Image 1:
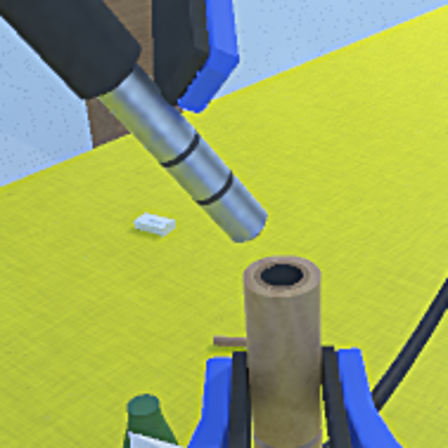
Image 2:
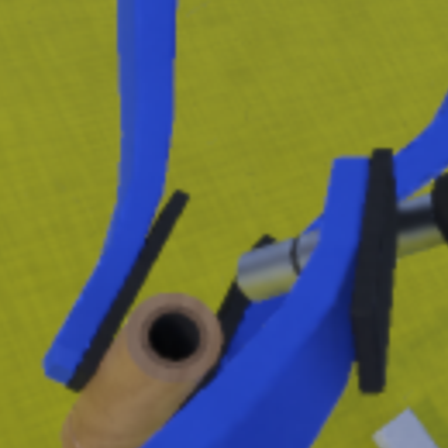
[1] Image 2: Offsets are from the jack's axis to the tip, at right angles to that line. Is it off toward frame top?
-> Yes
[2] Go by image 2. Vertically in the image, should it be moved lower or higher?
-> Lower
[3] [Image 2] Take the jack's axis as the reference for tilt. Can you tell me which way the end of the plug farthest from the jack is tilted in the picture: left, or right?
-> Right
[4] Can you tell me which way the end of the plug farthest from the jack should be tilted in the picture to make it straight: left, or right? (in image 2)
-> Left
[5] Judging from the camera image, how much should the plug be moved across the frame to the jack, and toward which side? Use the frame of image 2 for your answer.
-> 5.2 mm toward the left
